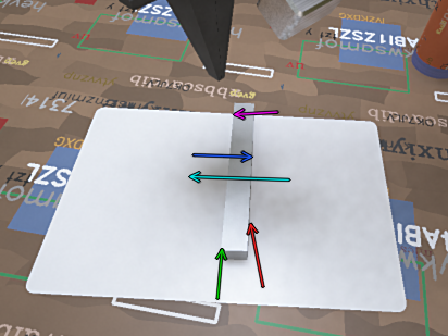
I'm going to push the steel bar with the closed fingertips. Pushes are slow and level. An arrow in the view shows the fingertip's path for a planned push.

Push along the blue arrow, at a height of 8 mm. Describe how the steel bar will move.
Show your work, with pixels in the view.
The push goes from (193, 155) to (251, 157).
In the view, it goes mostly right.
The center of mass is at (240, 173).
The push's line passes above the center of mass.
Pushing right, above the center of mass, turns it clockwise.
Answer: It slides, and turns clockwise by about 20° (seen from above).
